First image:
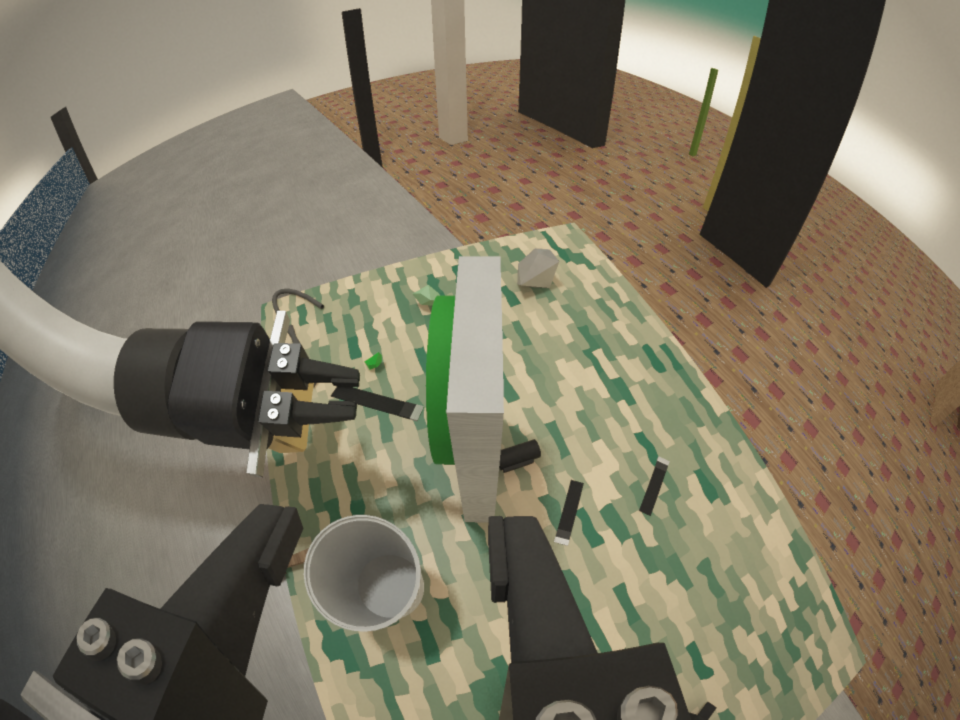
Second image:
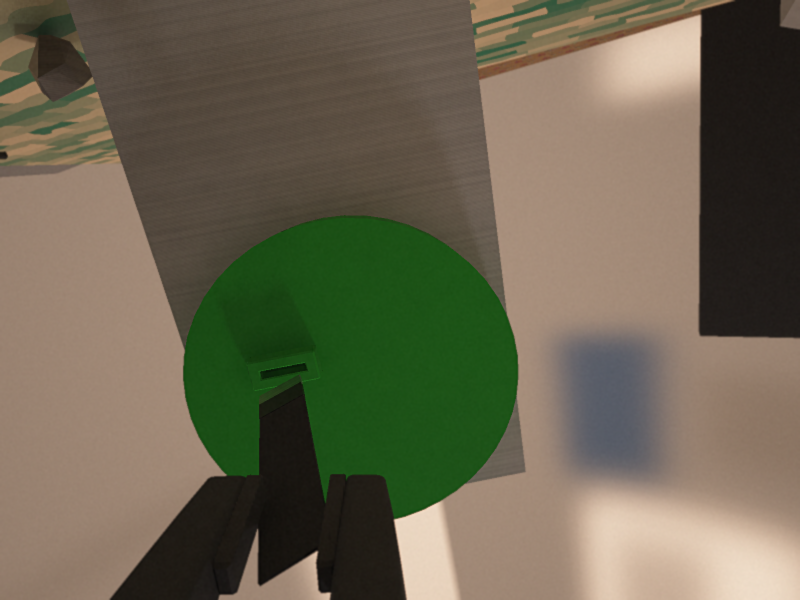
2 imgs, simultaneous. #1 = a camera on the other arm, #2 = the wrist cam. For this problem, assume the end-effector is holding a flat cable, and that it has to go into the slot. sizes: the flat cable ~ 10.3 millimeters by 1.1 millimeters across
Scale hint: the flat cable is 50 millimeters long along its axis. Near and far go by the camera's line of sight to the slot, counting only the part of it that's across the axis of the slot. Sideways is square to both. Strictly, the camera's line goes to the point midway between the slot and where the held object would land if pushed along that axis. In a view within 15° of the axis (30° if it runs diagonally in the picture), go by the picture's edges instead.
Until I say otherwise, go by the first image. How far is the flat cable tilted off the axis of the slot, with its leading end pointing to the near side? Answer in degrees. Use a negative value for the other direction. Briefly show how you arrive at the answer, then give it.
Leading end at [420, 413]
30 mm back along its center line: [367, 399]
If it were straight, that would be at [364, 412]
The difference has a component of 0.9 px to the far side
At about 0.56 px/mm, that's 0.9 / 0.56 = 1.6 mm
Its rear end leans asin(1.6 / 30) = 3° that way, so its leading end points to the near side
Final answer: 3

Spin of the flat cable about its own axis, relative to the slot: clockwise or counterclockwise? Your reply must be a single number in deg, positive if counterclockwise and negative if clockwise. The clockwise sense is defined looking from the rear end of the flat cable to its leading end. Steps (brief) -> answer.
Across its leading end, its midline runs from [417, 420] to [423, 406]
Matched to the slot, that would run from [417, 422] to [423, 405]
So it's rolled about 14° counterclockwise
Final answer: 14

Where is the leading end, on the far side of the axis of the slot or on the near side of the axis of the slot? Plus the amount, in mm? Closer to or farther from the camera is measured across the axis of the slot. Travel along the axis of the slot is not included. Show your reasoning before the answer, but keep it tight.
The first image: leading end at [420, 413], slot at [430, 415]
The second image: leading end at [280, 386], slot at [283, 371]
Let g be the gap along the axis, d the offset away from the first image's camera, and s the offset downward in the first image
s ≈ -0.8 mm
In the first image it looks 4.8 mm out along the axis: 0.99 g - 0.14 d = 4.8
In the second image it looks 3.4 mm out along the axis: 0.45 g - 0.89 d + 0.13 s = 3.4
Solving: g = 4.6 mm, d = -1.6 mm
Final answer: near side, 1.6 mm

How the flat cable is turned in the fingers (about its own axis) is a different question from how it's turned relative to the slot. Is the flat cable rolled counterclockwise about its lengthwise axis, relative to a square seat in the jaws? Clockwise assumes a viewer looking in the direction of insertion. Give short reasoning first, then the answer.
Across its leading end, its midline runs from [417, 420] to [423, 406]
Square in the fingers, that would run from [417, 423] to [423, 404]
So it's rolled about 25° counterclockwise
Final answer: yes

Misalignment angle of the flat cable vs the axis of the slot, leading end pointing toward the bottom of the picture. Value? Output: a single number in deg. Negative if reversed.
13

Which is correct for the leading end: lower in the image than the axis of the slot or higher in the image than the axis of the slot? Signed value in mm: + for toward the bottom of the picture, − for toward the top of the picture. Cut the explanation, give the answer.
-0.8

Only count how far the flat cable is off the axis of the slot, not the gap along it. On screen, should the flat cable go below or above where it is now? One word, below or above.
below

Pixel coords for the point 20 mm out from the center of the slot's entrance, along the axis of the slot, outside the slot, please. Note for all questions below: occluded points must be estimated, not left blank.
[391, 414]

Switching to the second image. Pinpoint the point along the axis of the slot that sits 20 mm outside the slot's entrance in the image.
[262, 413]

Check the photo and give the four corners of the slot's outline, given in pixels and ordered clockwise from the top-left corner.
[259, 371], [304, 363], [306, 370], [261, 379]

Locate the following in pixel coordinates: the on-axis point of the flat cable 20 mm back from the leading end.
[284, 434]

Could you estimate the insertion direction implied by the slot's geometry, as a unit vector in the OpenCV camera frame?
[-0.06, -0.25, 0.96]

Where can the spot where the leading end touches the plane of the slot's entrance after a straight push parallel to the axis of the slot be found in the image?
[284, 378]

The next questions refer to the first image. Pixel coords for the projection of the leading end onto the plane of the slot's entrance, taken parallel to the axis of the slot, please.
[429, 414]
